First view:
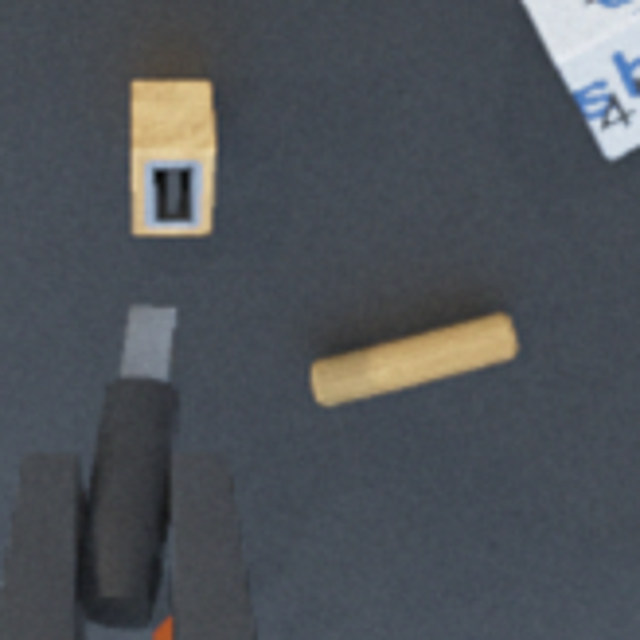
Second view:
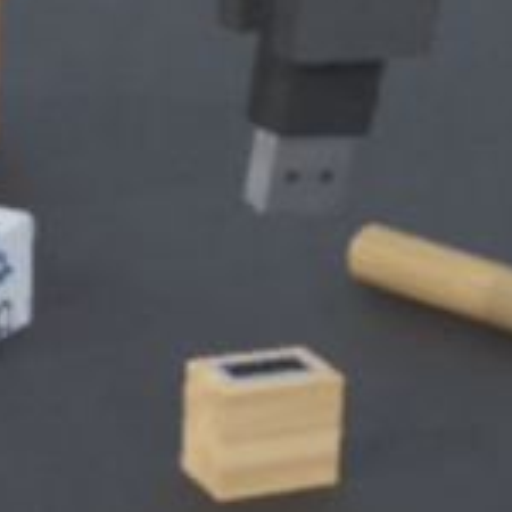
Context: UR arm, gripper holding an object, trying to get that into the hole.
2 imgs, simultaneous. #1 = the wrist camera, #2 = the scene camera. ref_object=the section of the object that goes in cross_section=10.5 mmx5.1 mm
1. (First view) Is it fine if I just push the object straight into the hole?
Not yet. Swing the object's back end 7 degrees to the right and 4 degrees nearer to the camera, pivoting on its leading end. Move the object 2.9 mm to the right and 0.9 mm nearer to the camera. Then slide it straight in.
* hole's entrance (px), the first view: (173, 195)
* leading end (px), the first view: (153, 329)
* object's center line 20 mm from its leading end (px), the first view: (133, 483)
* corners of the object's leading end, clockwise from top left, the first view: (131, 303), (175, 307), (174, 354), (133, 350)
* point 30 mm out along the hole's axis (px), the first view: (179, 385)
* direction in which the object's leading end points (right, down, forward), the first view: [0.10, -0.71, 0.70]
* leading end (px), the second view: (292, 206)
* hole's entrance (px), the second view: (265, 367)
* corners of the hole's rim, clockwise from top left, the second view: (216, 365), (294, 355), (314, 370), (235, 380)
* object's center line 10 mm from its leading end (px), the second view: (307, 128)
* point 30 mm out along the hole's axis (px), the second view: (278, 131)
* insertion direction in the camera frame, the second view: [-0.06, 0.96, 0.29]
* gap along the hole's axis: 21.4 mm
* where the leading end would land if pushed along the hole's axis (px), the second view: (282, 374)
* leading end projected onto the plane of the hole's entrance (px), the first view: (151, 200)
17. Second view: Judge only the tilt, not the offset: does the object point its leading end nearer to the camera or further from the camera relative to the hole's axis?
further
